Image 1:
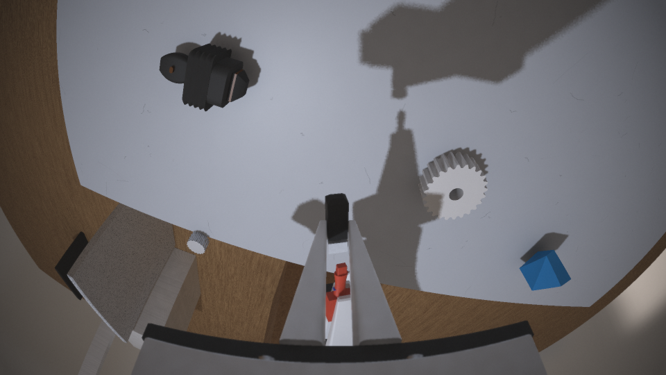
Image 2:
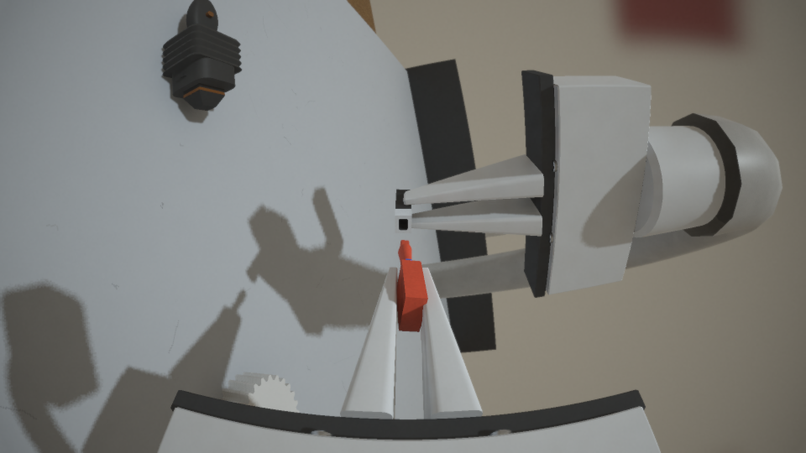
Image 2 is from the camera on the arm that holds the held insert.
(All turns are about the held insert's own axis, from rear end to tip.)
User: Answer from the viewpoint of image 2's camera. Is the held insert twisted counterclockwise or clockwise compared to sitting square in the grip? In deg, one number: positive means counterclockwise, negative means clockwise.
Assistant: -8
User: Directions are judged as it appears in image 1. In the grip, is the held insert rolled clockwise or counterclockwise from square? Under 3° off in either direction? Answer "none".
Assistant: Counterclockwise
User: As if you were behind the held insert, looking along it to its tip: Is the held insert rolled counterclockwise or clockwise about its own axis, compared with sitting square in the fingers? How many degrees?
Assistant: 8° clockwise
